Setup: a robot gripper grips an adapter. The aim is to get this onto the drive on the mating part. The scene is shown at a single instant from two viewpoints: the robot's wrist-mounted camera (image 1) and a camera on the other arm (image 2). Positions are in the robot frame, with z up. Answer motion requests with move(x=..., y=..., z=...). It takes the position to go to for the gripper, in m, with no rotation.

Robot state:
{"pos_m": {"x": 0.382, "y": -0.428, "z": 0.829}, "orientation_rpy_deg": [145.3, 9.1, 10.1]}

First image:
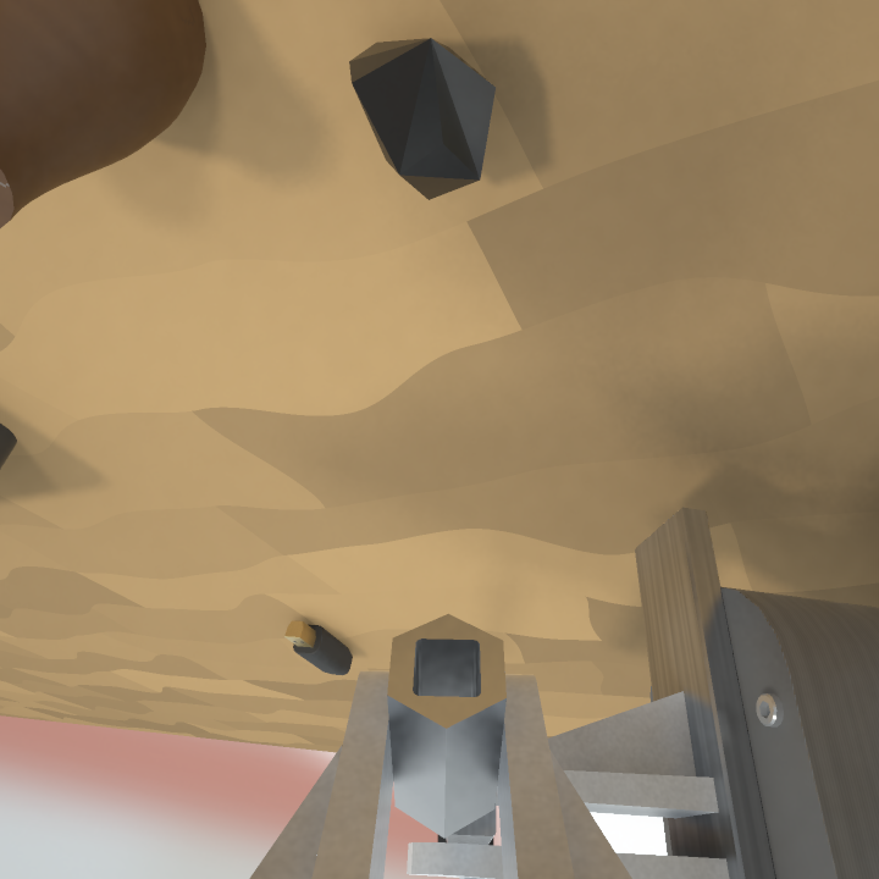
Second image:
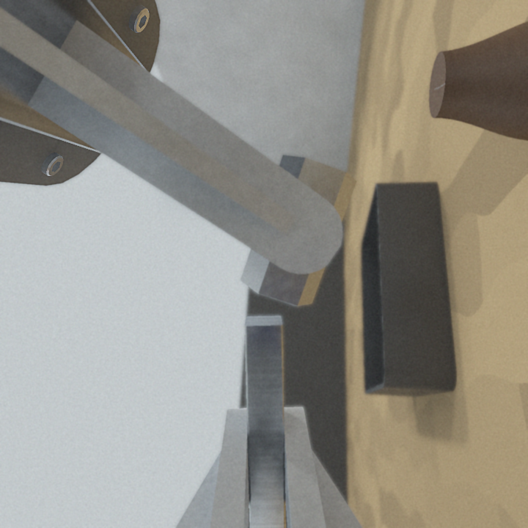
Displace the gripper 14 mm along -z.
move(x=0.382, y=-0.428, z=0.815)
